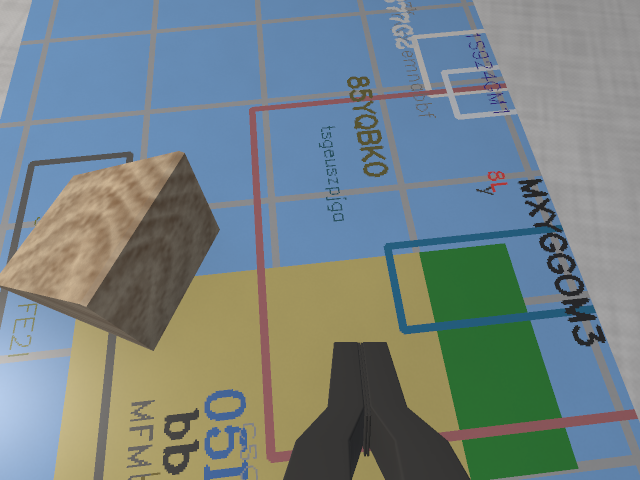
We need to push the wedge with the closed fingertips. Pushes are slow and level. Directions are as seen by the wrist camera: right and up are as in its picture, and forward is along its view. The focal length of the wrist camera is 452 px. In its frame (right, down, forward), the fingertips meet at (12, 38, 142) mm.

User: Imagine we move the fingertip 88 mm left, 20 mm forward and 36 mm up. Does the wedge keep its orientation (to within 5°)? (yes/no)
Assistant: yes

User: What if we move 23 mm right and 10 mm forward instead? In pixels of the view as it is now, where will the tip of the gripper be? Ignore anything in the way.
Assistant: (426, 352)

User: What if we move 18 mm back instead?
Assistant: (365, 377)

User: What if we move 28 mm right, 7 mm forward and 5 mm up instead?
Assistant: (443, 339)

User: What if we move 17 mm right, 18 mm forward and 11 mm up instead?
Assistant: (402, 316)
